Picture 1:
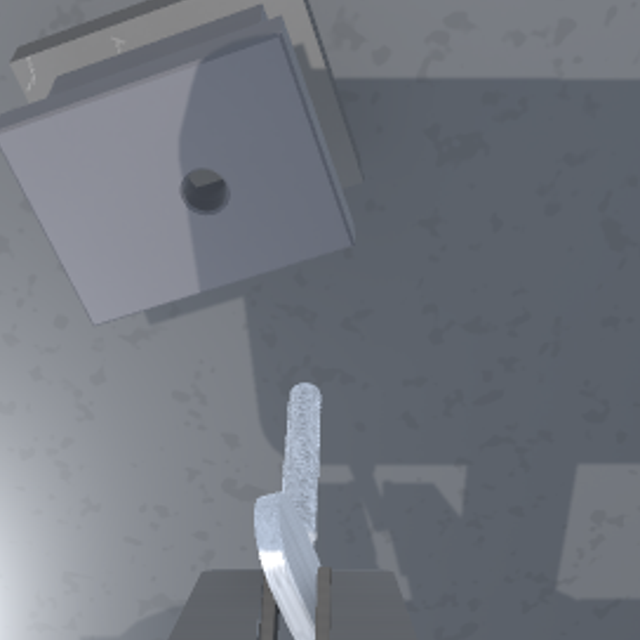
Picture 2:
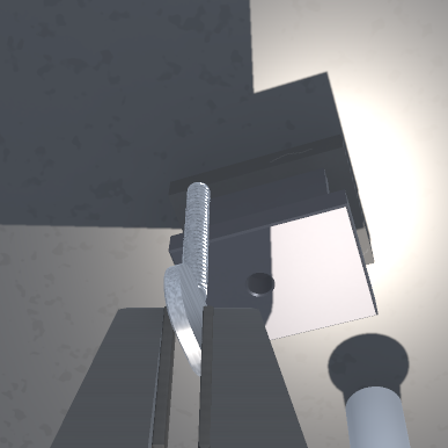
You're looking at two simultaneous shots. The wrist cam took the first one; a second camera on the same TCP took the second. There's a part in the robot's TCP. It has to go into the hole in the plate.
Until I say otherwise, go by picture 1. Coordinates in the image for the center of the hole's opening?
[205, 191]
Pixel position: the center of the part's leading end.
[305, 395]
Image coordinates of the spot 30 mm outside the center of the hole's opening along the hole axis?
[184, 326]
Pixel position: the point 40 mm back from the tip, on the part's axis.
[292, 608]
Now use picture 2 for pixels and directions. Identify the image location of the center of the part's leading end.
[198, 191]
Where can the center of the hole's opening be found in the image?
[260, 284]
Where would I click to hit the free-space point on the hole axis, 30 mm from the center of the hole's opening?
[261, 389]
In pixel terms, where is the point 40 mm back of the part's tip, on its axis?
[190, 348]
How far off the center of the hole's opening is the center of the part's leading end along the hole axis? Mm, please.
6.6 mm
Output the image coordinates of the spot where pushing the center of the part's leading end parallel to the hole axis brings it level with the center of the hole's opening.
[200, 173]
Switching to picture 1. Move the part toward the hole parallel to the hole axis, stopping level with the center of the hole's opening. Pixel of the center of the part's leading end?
[305, 366]
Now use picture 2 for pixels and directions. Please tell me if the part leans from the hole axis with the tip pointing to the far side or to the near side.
near side
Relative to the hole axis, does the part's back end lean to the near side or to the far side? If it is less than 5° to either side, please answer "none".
none
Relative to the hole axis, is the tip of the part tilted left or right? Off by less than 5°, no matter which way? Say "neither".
neither
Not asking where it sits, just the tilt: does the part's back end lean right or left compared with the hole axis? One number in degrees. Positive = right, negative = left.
1.5
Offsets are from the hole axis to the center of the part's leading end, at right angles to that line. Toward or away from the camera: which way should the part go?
Away from the camera
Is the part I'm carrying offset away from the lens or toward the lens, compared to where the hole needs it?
It's offset toward the lens.
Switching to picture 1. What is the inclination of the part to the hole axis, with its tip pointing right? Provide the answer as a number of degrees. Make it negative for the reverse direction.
1.7
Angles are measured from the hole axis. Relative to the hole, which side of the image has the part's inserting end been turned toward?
Right
